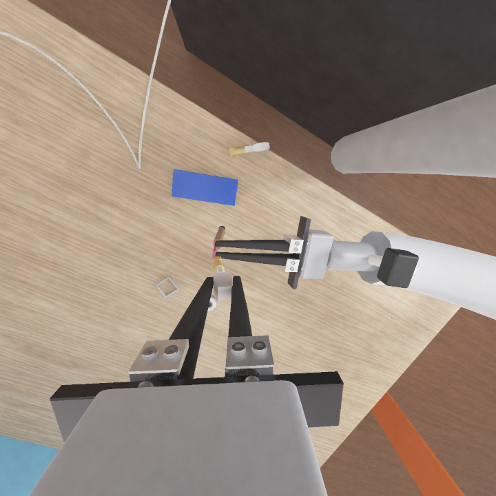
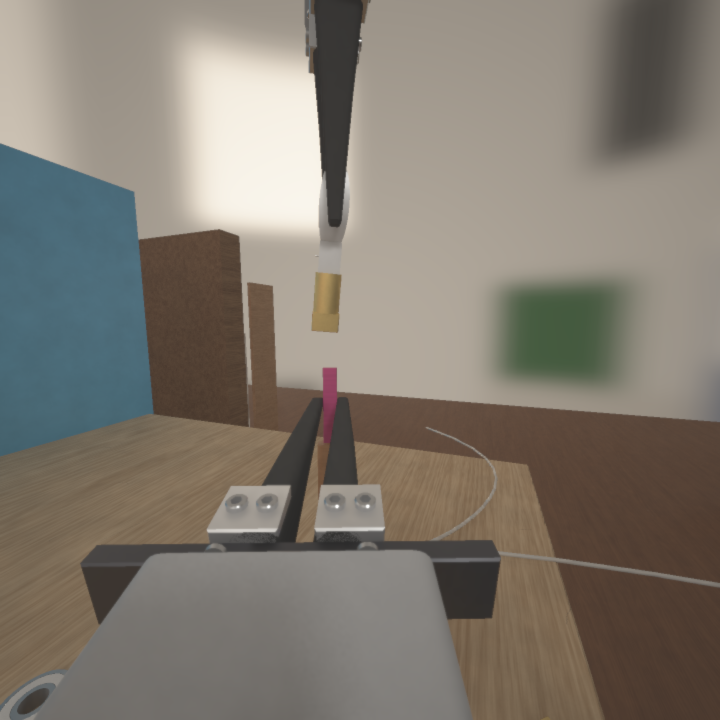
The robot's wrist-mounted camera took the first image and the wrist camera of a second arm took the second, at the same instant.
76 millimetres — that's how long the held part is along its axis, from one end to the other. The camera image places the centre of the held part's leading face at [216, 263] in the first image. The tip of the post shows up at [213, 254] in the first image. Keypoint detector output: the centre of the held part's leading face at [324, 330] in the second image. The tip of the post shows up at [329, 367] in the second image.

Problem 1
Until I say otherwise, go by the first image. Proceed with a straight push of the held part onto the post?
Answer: No. Swing the held part's rear end 8 degrees left and 7 degrees away from the camera, pivoting on its leading end. Turn it 7 degrees clockwise, as seen from its rear end. Move the held part 6.1 mm left and 0.9 mm toward the camera. Then slide it straight on.
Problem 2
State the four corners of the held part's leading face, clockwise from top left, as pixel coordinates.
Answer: [212, 256], [221, 256], [221, 269], [212, 270]
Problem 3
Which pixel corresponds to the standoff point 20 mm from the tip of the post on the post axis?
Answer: [211, 260]
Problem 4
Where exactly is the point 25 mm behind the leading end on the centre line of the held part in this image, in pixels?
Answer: [218, 270]
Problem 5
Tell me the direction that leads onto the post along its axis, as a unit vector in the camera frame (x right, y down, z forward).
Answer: [-0.04, -0.29, 0.96]
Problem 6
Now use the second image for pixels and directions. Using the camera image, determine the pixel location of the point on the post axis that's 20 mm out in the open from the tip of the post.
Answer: [329, 331]
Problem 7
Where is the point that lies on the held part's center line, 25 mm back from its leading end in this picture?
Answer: [328, 282]
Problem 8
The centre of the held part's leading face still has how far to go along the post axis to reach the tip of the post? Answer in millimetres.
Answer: 20.6 mm
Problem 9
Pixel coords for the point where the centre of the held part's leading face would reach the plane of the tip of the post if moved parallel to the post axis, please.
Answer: [325, 369]
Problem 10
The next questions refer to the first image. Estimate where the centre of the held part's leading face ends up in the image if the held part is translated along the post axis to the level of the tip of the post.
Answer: [218, 256]
